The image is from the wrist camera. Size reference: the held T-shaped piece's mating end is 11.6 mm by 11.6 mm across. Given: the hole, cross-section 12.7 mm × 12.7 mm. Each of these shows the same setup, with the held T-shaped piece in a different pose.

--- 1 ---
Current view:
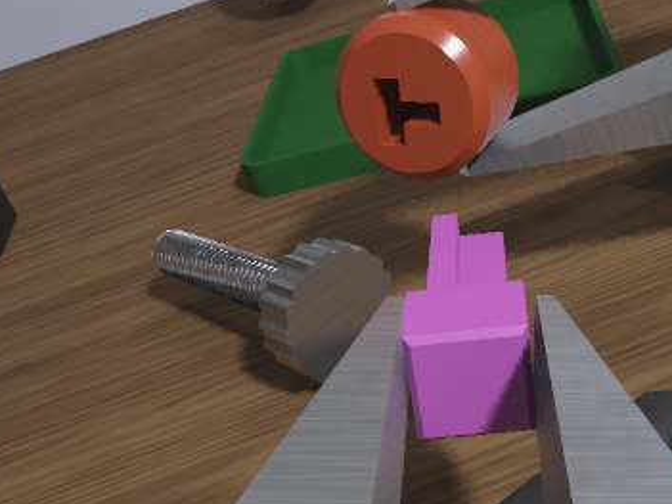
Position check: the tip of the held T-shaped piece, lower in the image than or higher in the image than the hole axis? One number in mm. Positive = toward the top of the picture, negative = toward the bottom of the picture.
-16.5
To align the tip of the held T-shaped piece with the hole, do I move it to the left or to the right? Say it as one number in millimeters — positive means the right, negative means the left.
-17.2
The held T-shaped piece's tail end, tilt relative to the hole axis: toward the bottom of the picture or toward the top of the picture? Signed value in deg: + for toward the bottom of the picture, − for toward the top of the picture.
-3
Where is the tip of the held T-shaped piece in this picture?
x=470, y=243
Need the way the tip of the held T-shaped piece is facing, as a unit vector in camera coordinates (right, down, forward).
[-0.01, -0.47, 0.88]
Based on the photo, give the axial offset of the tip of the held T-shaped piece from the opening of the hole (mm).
14.5

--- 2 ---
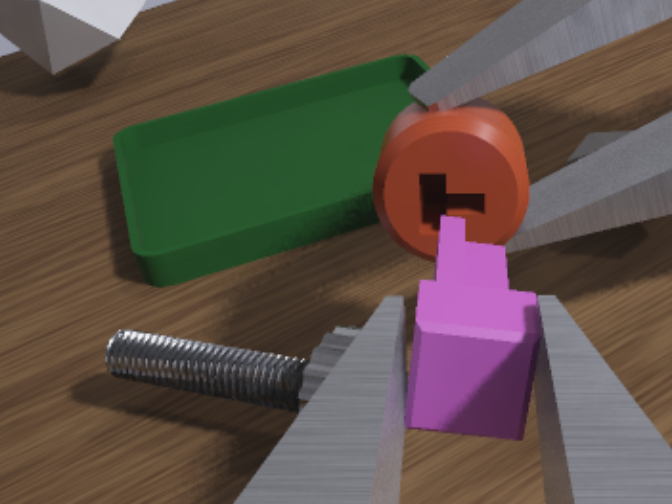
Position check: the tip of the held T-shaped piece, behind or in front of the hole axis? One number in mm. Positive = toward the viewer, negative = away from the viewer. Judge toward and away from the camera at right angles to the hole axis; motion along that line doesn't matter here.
0.1
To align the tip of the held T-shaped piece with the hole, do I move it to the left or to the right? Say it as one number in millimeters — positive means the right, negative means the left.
-3.4
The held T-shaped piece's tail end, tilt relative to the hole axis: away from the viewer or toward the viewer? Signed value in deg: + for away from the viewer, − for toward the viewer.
-2
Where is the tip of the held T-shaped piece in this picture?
x=470, y=250
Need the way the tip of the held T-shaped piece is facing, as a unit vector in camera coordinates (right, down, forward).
[0.00, -0.44, 0.90]
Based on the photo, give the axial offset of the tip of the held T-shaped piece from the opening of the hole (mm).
22.7

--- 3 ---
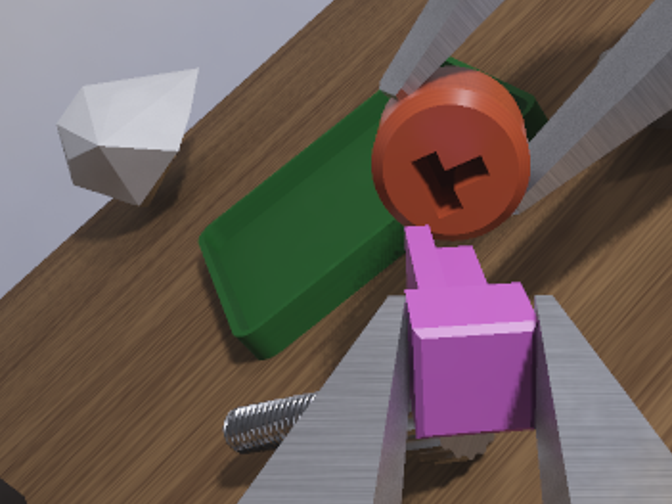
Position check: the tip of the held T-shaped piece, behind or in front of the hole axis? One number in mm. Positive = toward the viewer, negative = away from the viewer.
-6.2
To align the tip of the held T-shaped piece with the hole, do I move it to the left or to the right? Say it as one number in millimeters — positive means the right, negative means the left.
2.3
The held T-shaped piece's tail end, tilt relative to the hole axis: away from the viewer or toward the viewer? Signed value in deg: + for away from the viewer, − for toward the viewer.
-4
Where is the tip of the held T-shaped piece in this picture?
x=439, y=256
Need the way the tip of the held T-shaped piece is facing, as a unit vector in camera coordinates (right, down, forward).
[-0.14, -0.41, 0.90]
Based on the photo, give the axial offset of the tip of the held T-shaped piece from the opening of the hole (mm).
22.7

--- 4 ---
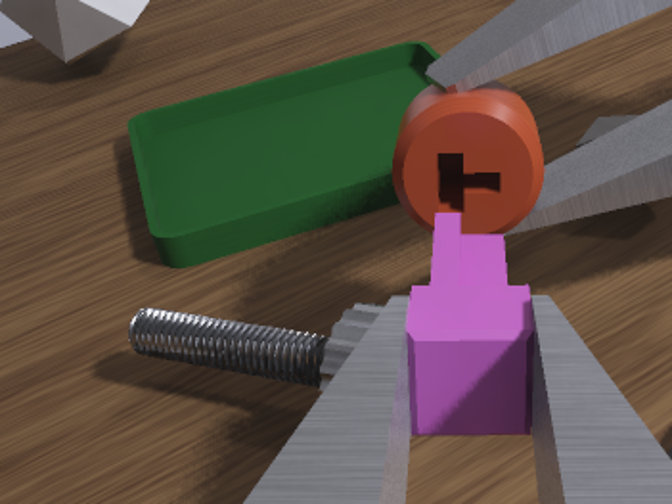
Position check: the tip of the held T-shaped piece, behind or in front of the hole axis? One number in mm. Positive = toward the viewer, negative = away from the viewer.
0.0
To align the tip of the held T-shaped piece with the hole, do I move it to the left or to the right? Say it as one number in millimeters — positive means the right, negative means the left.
0.0
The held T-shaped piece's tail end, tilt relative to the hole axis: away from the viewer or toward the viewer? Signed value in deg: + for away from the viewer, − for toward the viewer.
0
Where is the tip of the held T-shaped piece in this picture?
x=469, y=243
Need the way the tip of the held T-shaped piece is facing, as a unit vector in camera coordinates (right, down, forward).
[-0.01, -0.47, 0.88]
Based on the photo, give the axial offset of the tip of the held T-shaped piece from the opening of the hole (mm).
30.1

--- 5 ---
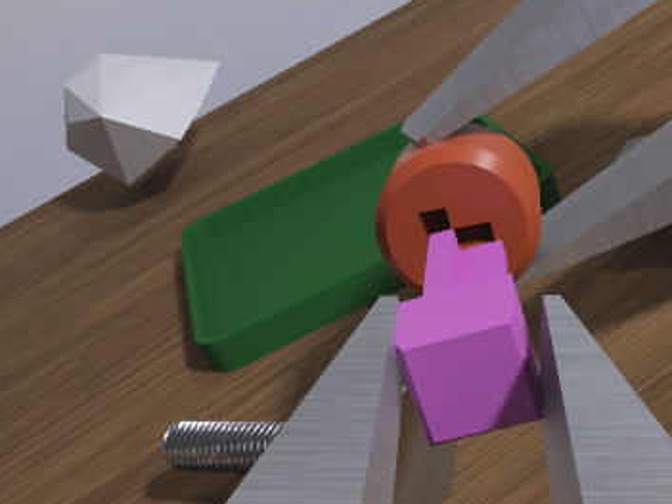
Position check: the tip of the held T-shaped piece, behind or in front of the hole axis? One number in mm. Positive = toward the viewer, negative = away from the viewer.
0.9
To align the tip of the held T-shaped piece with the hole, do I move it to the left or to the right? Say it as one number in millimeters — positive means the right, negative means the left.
-2.7
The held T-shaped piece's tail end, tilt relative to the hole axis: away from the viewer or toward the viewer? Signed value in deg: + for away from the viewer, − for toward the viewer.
-1
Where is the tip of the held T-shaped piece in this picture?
x=471, y=256
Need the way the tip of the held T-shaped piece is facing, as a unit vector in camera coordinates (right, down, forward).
[0.00, -0.41, 0.91]
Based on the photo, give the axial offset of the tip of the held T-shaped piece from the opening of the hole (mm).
9.6

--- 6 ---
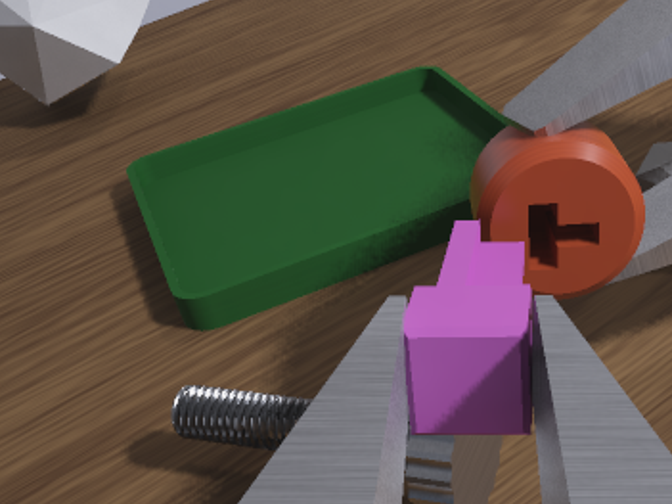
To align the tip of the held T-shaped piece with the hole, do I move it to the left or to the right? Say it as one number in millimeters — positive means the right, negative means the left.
13.1
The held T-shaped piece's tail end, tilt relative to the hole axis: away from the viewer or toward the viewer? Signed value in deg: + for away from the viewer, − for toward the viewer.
-4
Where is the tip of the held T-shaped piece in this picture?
x=490, y=250
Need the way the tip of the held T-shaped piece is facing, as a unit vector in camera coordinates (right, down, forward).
[0.08, -0.44, 0.90]
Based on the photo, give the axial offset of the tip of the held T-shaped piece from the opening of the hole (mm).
5.0

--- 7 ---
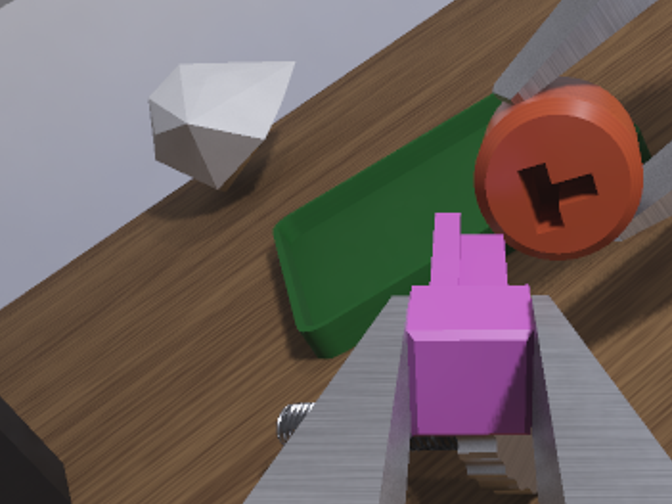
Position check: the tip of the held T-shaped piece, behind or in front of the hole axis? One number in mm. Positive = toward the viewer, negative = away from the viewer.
-7.7
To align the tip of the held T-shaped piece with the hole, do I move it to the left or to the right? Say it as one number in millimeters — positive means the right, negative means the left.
14.4
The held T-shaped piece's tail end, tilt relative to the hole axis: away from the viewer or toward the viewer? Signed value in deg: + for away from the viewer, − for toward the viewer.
1
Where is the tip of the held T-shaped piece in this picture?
x=469, y=243
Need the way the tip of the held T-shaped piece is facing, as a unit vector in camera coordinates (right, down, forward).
[-0.01, -0.47, 0.88]
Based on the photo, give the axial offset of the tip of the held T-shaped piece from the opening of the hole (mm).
11.9

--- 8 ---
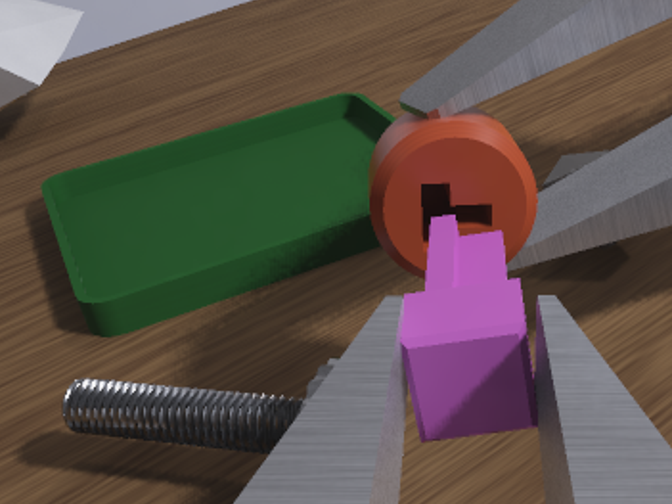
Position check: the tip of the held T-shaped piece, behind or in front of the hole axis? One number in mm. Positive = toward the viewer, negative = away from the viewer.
-2.2
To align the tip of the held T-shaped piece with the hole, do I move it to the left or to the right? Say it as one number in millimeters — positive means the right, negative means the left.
-0.7
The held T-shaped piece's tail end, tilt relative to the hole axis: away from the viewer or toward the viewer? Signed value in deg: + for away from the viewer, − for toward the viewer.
2
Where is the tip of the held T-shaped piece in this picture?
x=469, y=243
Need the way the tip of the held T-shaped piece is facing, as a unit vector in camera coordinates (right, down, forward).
[-0.01, -0.47, 0.88]
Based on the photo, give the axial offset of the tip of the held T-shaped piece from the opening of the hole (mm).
9.0
